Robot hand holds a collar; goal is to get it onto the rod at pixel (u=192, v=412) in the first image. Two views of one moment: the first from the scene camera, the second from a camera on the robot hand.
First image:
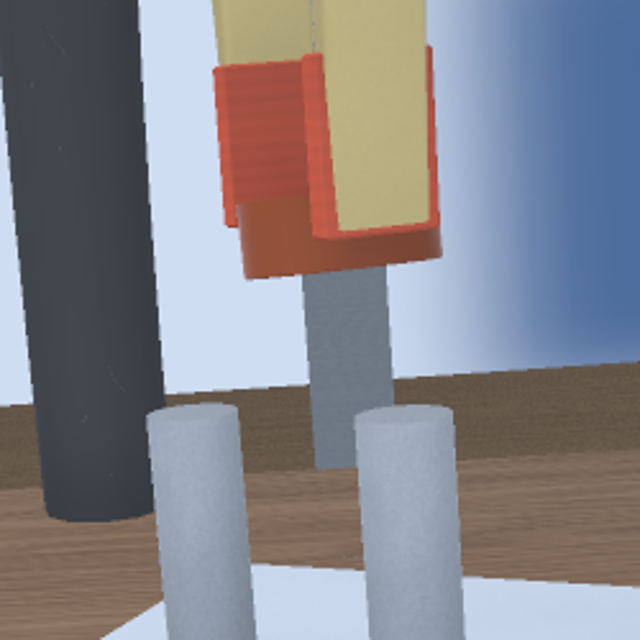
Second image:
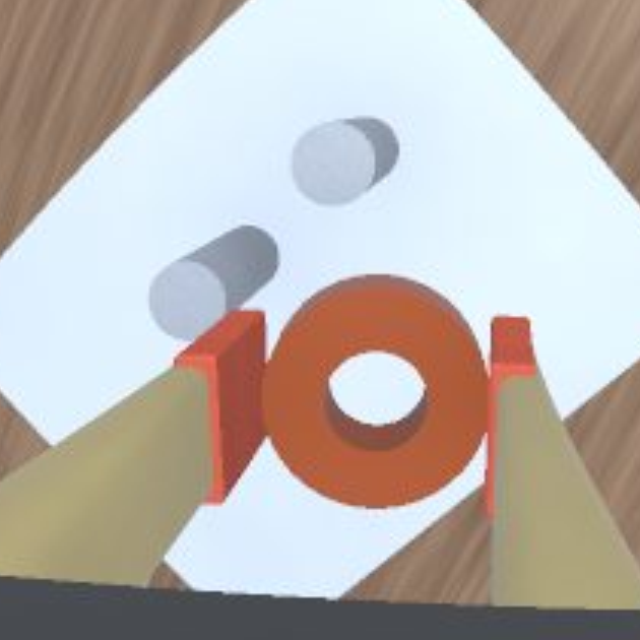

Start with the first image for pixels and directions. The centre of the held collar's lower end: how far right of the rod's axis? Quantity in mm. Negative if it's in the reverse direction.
26

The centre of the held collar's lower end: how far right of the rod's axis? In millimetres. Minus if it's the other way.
26

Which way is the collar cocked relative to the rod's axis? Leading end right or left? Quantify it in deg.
right, 2°

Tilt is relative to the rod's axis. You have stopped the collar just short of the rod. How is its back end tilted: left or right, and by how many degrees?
Left, 2°

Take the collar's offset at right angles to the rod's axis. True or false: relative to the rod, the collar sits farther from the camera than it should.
True

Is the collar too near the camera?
No

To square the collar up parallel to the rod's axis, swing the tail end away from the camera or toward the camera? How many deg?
toward, 4°

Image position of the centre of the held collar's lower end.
[343, 268]

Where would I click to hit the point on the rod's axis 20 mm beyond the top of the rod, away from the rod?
[180, 282]

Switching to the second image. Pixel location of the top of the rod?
[332, 164]

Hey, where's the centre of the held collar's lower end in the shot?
[377, 378]

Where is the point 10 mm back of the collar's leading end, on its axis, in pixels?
[376, 398]

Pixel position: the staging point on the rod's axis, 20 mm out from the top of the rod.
[312, 172]

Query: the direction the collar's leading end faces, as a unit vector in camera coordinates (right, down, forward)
[-0.08, -0.35, 0.93]

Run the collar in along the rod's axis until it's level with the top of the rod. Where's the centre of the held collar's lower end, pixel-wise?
[388, 349]

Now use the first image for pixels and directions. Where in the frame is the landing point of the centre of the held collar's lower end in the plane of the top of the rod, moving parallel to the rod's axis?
[350, 377]

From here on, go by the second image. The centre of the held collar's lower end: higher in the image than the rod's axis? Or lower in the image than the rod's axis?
lower

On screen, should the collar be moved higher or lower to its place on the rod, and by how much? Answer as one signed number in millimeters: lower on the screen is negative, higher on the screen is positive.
+32 mm

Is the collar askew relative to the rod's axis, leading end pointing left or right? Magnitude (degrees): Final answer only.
left, 5°
